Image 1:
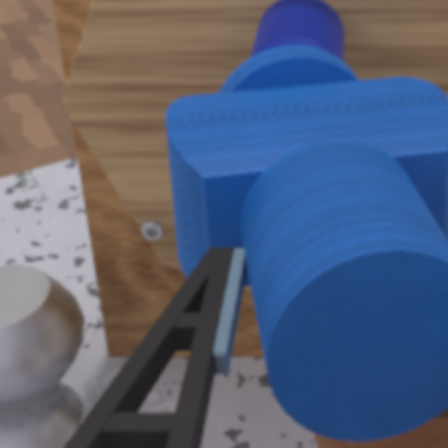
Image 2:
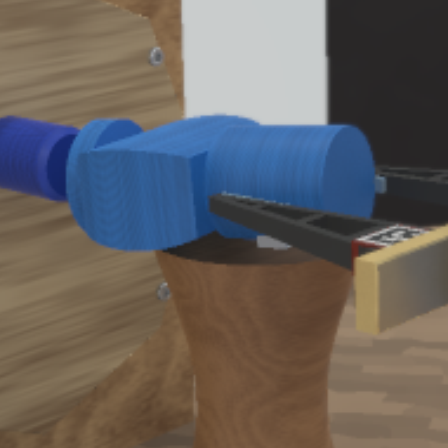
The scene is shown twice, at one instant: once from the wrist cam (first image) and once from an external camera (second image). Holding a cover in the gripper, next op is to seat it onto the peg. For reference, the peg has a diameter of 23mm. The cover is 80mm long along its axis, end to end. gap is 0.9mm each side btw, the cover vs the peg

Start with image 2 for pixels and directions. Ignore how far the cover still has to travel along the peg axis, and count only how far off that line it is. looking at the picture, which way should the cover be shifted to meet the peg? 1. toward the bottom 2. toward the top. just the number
2
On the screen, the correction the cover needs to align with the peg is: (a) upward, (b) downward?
(a) upward
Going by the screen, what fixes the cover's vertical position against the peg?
Bring it higher
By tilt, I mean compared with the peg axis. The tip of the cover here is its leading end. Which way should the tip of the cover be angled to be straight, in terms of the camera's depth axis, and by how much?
Away from the camera, 10.4°
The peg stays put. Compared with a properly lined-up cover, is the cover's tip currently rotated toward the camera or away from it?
The tip is rotated 10.4° toward the camera.
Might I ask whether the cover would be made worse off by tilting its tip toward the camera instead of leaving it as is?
Yes
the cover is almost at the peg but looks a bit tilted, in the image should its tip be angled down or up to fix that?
its tip should be angled up.
